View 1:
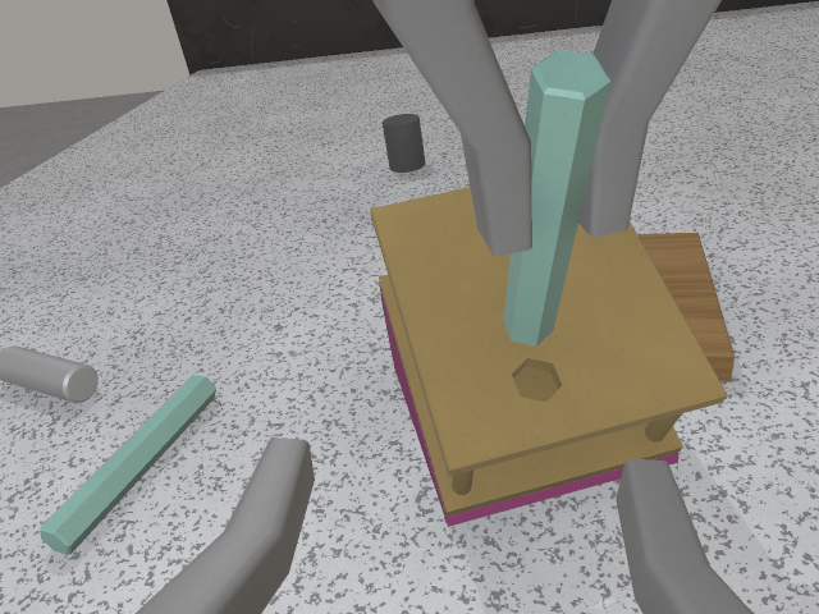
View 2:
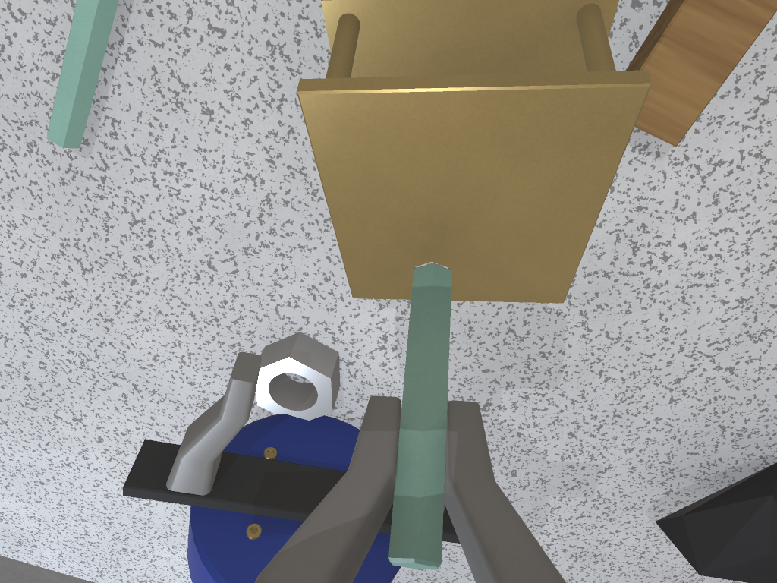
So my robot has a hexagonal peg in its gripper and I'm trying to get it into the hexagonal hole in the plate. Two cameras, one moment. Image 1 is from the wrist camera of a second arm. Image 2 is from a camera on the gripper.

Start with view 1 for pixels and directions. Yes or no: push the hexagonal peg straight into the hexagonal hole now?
No. Twist the hexagonal peg 2° anticlockwise, as seen from its rear end. Shift the hexagonal peg 4.7 mm to the right and 8.5 mm nearer to the camera. Then push it straight in.
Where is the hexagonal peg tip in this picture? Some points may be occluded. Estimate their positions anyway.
(527, 327)
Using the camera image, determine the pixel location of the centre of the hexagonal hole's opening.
(536, 379)
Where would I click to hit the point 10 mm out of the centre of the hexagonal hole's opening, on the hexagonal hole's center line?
(542, 358)
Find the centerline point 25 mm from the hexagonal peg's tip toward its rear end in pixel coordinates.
(539, 257)
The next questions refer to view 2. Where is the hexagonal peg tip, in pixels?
(432, 274)
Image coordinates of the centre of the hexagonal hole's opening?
(431, 273)
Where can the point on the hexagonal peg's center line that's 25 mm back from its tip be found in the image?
(427, 362)
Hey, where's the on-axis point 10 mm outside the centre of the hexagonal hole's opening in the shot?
(430, 304)
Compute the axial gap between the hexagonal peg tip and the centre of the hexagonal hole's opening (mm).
6.8
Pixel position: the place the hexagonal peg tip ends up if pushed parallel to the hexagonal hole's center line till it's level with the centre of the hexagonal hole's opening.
(433, 252)
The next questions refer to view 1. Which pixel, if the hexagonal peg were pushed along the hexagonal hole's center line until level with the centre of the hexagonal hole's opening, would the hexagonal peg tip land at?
(524, 342)
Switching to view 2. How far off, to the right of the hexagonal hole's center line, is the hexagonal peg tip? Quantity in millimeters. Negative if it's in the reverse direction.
+0.3
